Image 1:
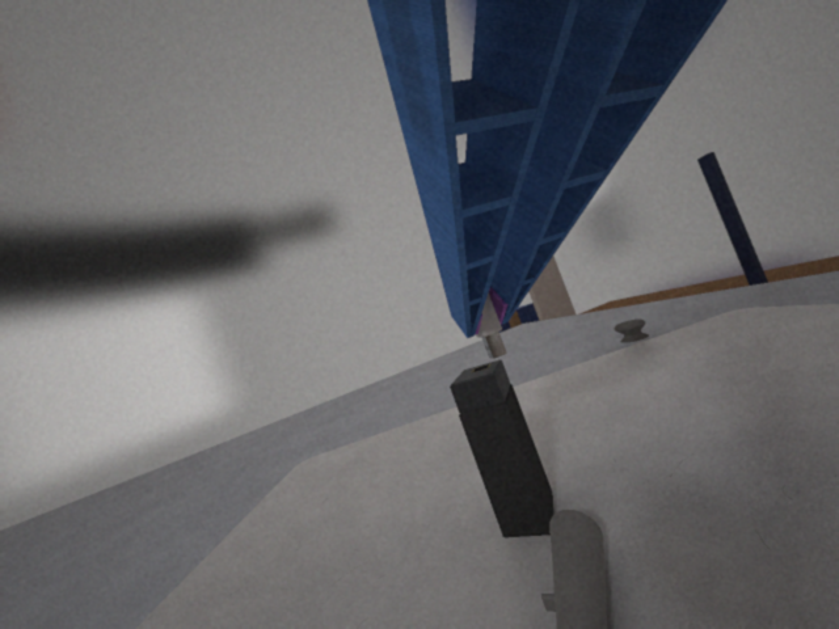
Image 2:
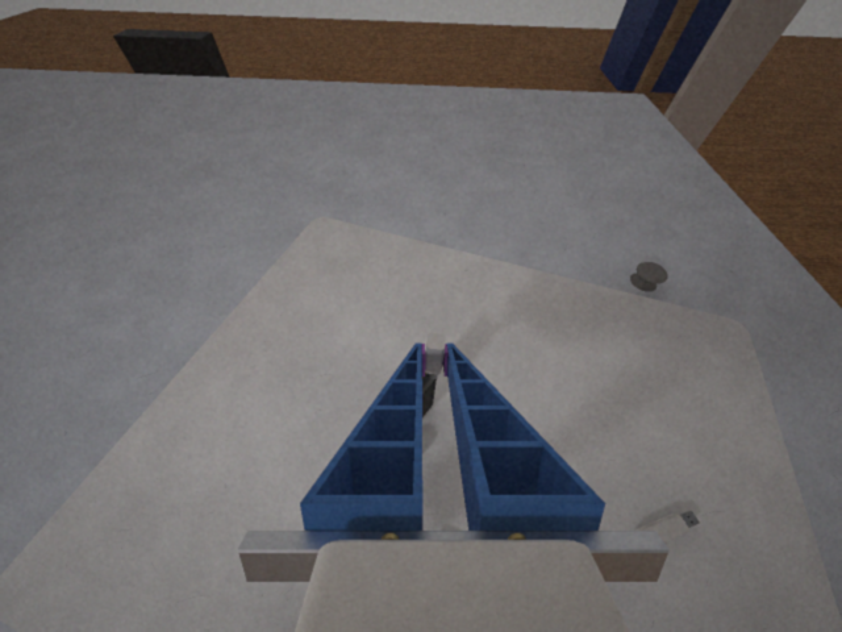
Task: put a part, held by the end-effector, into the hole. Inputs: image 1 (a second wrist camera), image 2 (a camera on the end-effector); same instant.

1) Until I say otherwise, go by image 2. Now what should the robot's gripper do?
Turn the part 32° clockwise, as seen from its rear end. Move the part 10.3 mm left and 1.4 mm to the far side. Then slide it straight in.
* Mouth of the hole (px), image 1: (480, 368)
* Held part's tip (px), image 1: (497, 356)
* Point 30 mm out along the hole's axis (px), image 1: (460, 313)
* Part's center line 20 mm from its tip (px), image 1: (483, 319)
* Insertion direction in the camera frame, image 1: [0.34, 0.94, -0.04]
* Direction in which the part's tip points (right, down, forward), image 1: [0.34, 0.94, -0.04]
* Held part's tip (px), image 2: (432, 373)
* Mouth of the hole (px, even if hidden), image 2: (418, 372)
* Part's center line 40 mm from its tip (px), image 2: (435, 346)
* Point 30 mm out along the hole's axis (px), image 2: (418, 353)
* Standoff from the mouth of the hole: 2.8 mm
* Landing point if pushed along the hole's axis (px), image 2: (432, 375)
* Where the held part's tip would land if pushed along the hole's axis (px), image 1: (499, 361)
